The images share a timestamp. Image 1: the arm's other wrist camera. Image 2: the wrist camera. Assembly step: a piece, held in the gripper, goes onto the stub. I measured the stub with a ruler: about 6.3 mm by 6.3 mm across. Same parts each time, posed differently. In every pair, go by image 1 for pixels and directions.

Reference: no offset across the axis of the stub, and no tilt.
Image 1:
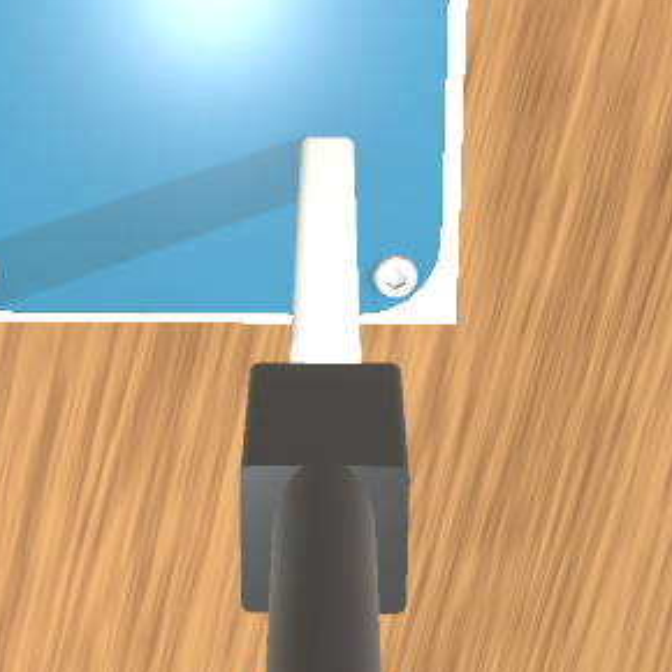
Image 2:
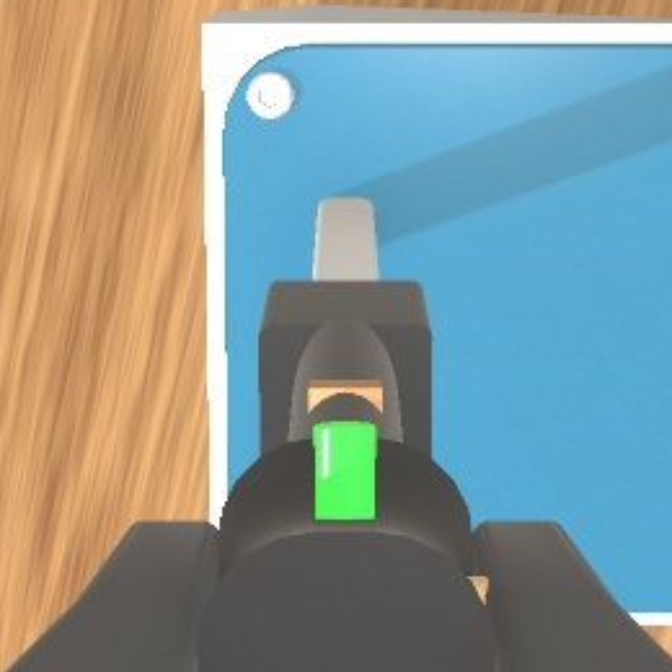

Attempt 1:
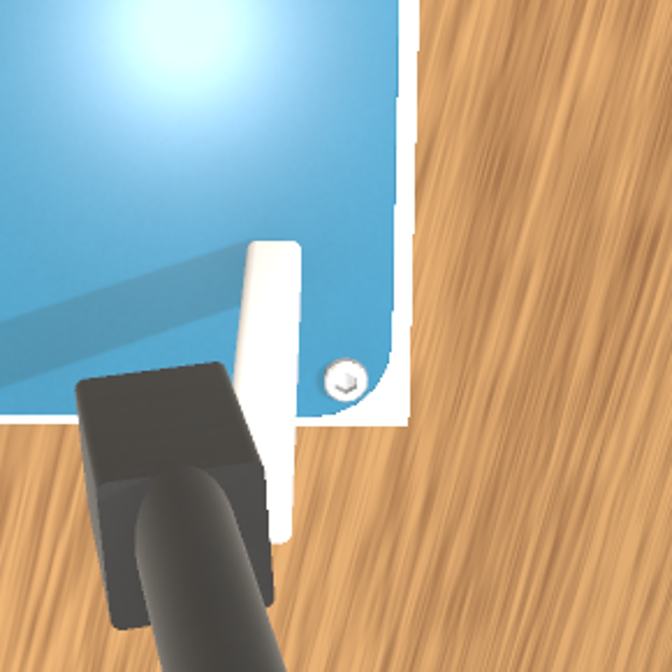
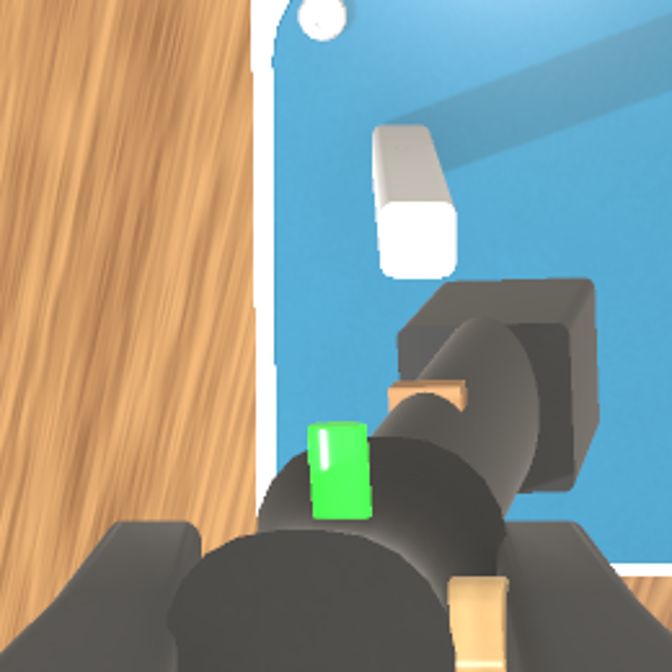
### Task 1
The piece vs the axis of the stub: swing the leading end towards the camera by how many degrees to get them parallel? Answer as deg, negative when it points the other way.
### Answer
2
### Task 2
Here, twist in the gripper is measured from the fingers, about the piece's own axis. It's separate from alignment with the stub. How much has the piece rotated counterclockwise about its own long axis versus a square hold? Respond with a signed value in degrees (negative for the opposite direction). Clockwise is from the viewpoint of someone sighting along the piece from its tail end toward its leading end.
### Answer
4
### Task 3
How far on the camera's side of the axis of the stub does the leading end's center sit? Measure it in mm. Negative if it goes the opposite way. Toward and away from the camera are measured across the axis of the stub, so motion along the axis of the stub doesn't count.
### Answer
7.9
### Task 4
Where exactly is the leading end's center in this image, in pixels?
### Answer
(156,437)
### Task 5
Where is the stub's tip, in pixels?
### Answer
(255,519)
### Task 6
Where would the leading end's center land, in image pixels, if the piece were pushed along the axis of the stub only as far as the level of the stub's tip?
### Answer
(158,425)

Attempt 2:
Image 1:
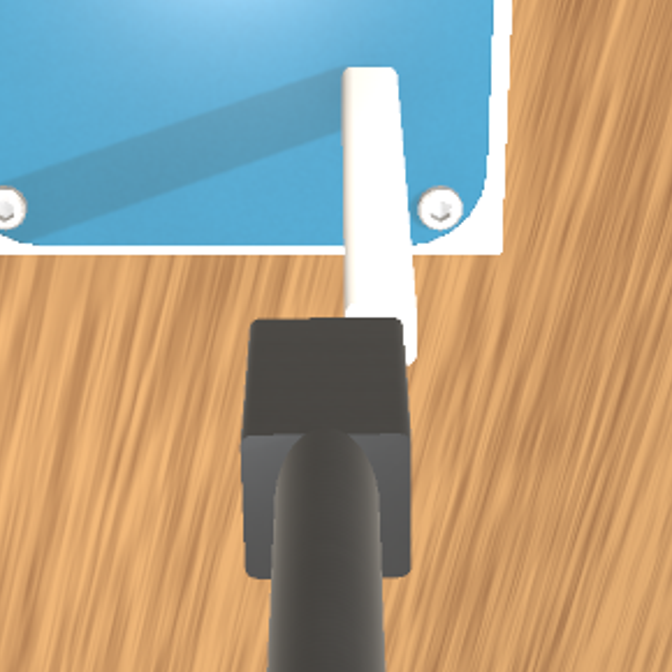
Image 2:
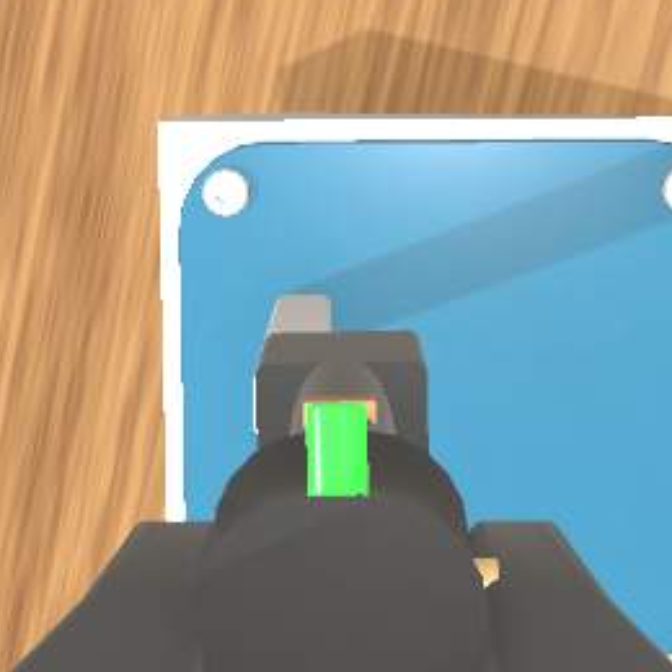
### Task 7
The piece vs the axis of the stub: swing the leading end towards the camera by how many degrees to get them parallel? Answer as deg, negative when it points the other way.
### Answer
0
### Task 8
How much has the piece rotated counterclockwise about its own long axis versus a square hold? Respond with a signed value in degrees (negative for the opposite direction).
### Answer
1
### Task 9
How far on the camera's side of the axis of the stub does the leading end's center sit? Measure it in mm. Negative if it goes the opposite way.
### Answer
-0.6
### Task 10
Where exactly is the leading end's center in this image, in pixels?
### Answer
(327,383)
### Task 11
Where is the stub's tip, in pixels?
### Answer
(381,341)
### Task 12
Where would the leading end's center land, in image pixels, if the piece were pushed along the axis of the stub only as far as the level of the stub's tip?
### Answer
(327,349)

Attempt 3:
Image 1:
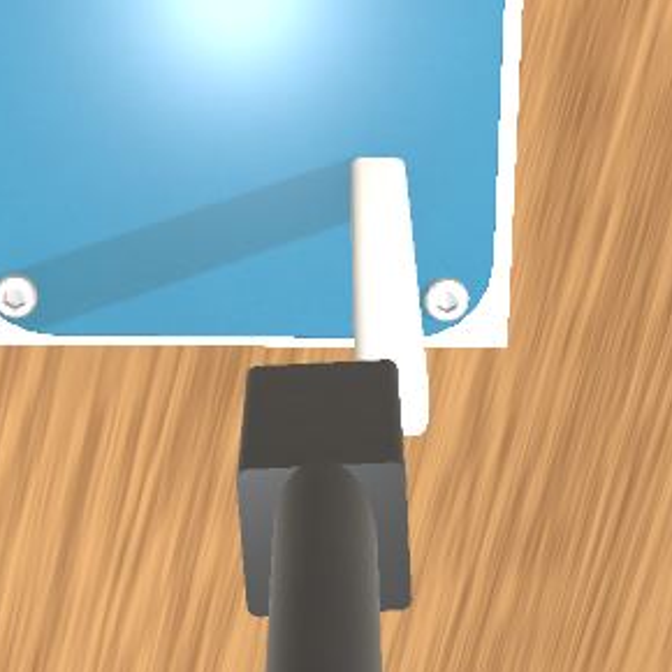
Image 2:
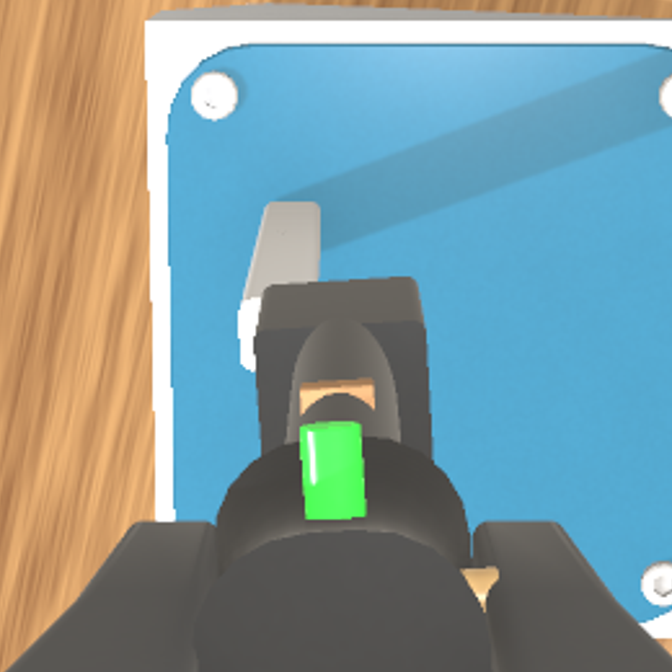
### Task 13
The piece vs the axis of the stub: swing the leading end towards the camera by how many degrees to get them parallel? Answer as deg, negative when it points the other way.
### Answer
0
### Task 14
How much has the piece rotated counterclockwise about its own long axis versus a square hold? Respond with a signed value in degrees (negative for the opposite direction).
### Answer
4
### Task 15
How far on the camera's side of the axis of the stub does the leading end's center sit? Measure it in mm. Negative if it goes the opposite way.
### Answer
0.7
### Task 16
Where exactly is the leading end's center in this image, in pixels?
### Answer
(325,429)
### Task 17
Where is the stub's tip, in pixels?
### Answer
(392,410)
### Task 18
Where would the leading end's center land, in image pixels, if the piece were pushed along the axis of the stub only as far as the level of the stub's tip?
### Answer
(325,404)

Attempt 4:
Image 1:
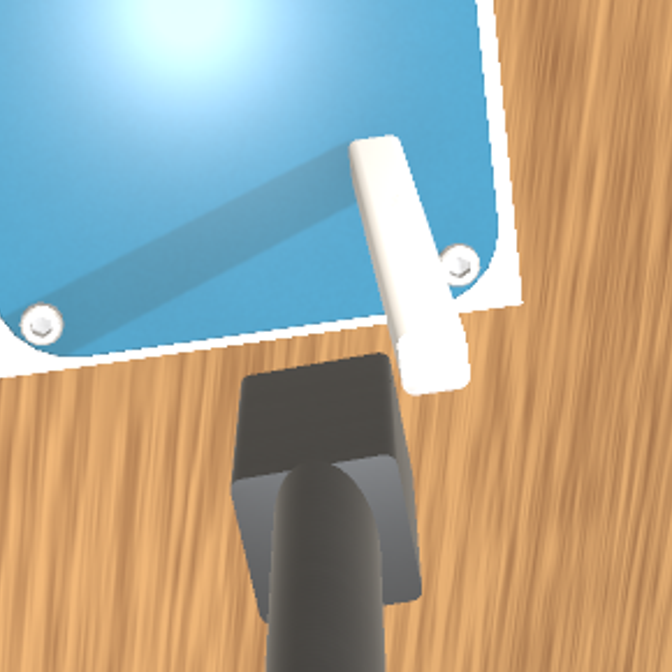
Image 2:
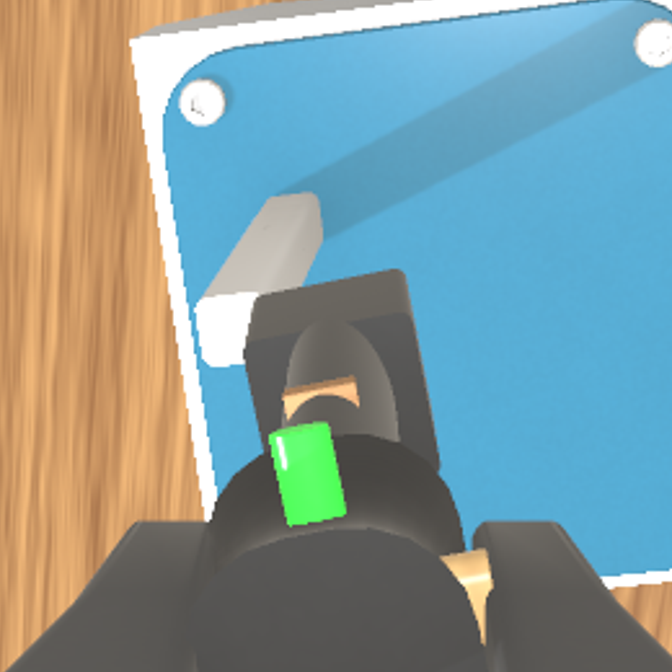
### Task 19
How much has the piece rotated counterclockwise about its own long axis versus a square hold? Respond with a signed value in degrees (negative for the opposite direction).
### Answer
11
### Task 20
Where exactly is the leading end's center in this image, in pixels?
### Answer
(327,429)
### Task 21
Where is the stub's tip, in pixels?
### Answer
(435,366)
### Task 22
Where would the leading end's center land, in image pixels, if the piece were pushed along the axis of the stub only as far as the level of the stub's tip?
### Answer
(319,375)

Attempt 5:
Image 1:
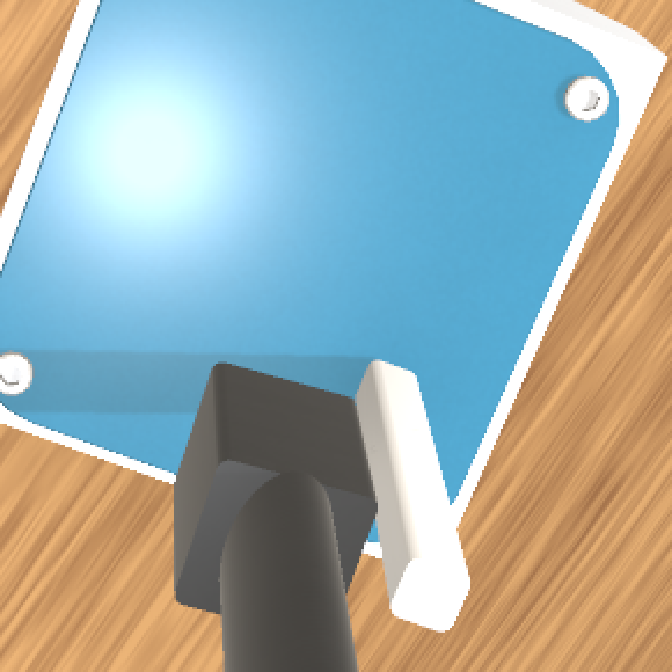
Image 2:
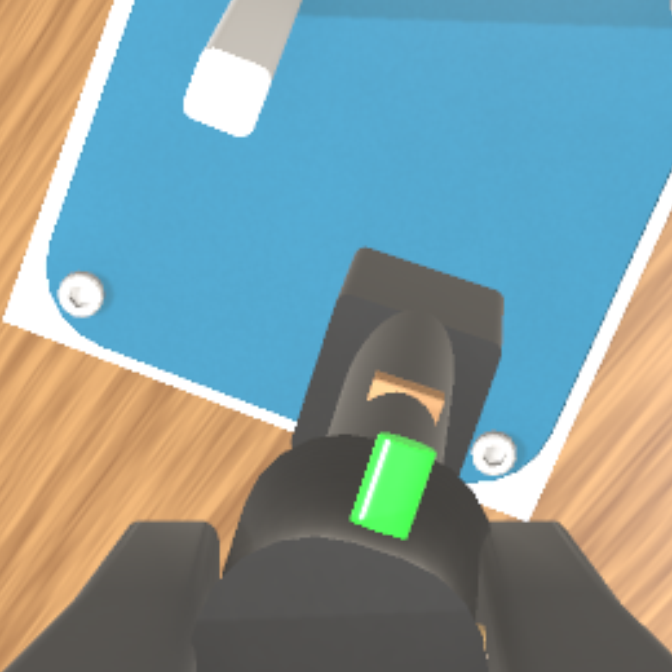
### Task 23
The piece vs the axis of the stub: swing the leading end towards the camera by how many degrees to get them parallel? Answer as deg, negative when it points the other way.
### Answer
-5
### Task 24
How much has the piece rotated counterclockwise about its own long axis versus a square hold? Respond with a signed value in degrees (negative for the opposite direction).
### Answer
-18
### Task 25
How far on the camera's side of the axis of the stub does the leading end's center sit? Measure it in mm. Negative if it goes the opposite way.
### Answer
20.4
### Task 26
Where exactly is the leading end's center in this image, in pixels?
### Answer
(264,444)
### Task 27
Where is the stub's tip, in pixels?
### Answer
(431,601)
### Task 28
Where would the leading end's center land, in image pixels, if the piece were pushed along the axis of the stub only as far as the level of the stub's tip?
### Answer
(263,412)
